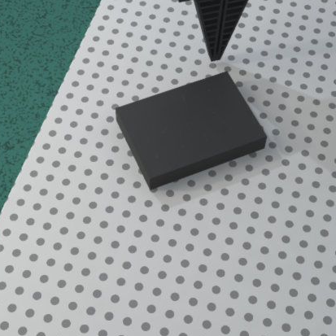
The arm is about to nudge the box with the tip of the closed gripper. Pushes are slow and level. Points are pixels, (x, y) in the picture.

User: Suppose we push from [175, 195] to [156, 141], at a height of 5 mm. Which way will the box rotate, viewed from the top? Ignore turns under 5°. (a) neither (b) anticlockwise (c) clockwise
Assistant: c
